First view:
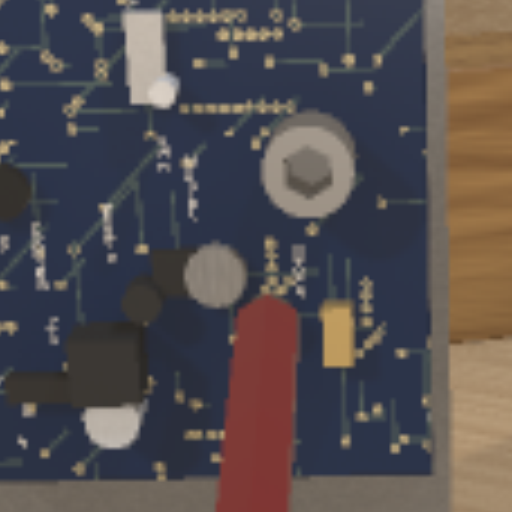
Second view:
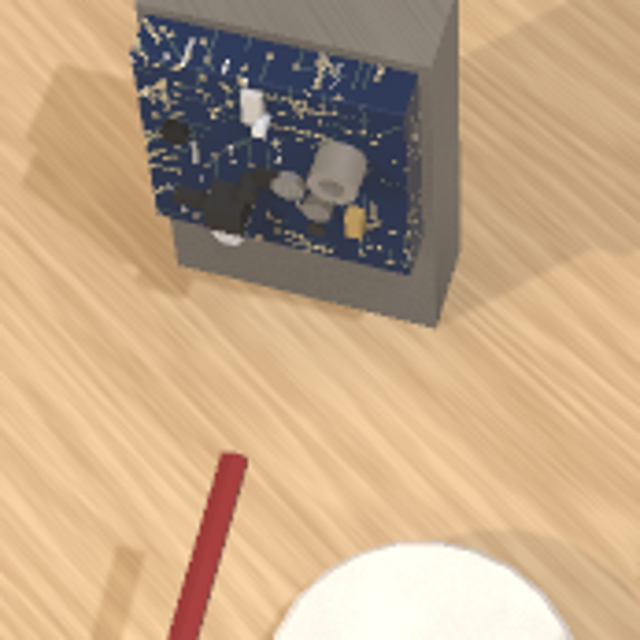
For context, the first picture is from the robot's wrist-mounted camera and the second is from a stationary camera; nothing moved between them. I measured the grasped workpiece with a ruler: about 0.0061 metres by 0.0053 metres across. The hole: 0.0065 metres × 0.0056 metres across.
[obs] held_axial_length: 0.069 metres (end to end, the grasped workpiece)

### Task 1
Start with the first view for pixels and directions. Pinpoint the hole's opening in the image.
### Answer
(307, 172)
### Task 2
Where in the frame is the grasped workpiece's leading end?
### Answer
(268, 324)
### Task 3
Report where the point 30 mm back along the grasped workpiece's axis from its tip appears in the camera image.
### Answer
(255, 485)
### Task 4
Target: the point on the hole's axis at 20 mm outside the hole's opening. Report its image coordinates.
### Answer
(298, 214)
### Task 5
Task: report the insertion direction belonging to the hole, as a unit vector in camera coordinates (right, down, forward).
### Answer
[0.00, -0.44, 0.90]
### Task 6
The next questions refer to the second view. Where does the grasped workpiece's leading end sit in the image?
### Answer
(235, 456)
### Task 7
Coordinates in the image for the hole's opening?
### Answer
(331, 188)
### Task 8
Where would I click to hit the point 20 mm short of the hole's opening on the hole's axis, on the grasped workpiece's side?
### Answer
(304, 265)
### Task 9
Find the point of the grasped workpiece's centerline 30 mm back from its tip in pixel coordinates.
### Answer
(193, 601)
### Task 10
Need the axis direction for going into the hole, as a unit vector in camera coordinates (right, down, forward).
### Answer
[0.32, -0.74, 0.60]
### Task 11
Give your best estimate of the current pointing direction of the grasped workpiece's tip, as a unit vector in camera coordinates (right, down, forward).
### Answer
[0.28, -0.81, 0.51]
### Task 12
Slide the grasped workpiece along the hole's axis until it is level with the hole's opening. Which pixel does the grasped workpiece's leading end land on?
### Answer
(331, 183)
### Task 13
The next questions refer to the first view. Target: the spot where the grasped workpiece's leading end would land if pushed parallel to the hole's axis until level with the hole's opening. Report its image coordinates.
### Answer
(307, 156)
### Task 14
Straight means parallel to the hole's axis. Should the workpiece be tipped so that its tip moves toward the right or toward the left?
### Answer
Its tip should move toward the right.
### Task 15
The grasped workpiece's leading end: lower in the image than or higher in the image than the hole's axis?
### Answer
higher
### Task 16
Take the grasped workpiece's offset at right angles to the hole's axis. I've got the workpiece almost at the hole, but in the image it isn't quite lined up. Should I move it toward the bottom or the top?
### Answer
bottom
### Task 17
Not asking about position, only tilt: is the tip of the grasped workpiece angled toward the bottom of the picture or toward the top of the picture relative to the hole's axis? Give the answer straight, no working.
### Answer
up
